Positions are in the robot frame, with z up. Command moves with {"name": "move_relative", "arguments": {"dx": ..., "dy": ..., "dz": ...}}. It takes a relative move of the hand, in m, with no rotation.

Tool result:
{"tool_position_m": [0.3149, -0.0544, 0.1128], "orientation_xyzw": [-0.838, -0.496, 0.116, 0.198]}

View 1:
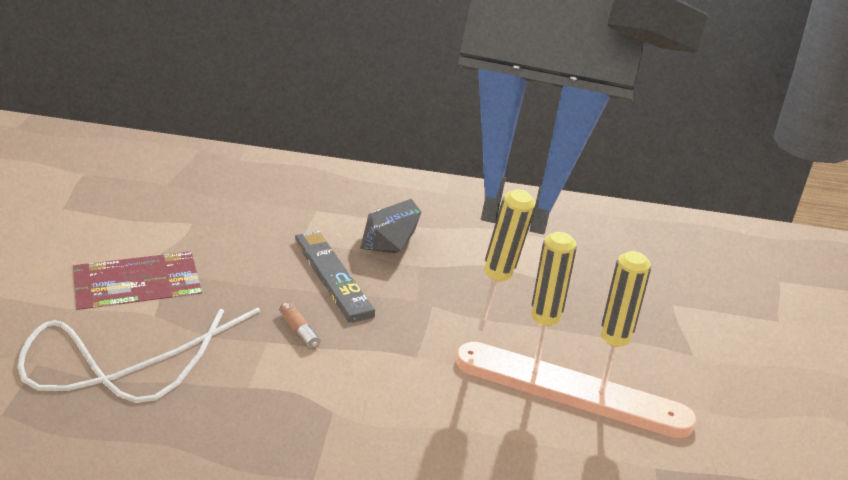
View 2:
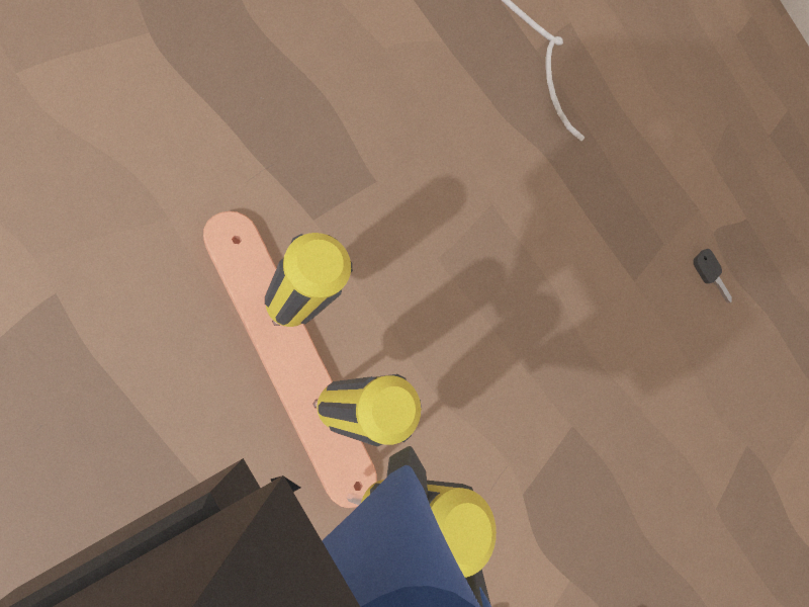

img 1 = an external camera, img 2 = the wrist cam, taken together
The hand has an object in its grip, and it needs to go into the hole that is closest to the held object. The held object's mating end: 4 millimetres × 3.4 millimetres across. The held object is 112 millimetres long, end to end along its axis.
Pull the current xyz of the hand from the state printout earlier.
[0.3149, -0.0544, 0.1128]
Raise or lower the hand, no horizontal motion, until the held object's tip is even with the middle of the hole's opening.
{"name": "move_relative", "arguments": {"dx": 0.0000, "dy": 0.0000, "dz": -0.0154}}
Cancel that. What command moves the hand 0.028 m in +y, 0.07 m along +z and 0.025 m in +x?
{"name": "move_relative", "arguments": {"dx": 0.0250, "dy": 0.0280, "dz": 0.0700}}
